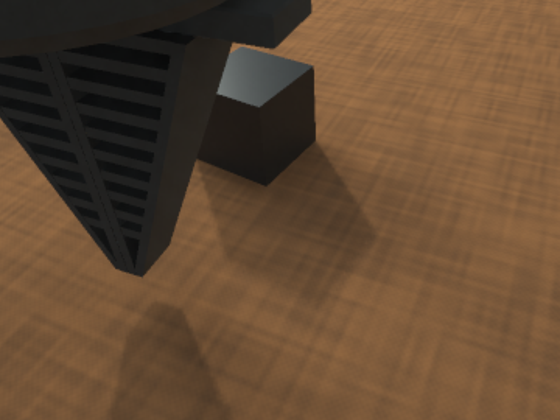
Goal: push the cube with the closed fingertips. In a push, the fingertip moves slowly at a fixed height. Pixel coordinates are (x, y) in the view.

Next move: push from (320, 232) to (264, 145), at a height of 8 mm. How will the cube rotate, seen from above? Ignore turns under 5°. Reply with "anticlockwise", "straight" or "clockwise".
clockwise
